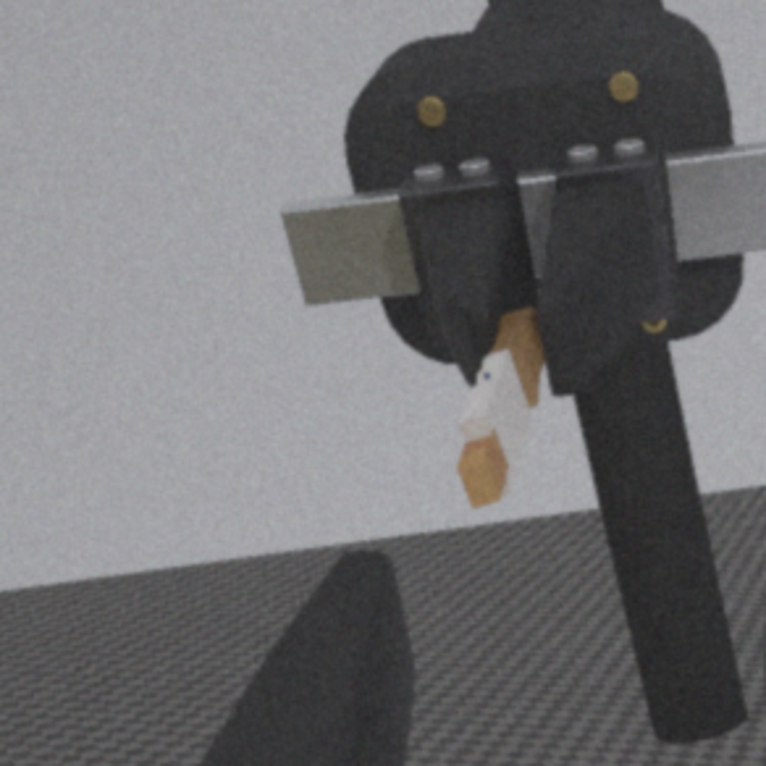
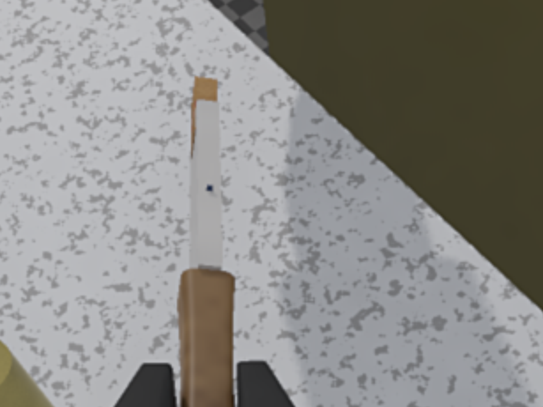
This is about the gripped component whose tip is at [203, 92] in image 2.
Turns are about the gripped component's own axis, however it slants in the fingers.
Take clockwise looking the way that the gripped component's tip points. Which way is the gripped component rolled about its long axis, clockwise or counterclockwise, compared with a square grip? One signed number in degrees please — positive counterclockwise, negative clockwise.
-10
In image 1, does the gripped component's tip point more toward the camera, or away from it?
toward
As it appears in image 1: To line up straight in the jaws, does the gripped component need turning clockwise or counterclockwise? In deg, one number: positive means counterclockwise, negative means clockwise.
-10
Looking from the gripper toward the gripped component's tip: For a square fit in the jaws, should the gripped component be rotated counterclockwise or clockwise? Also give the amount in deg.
counterclockwise, 10 deg
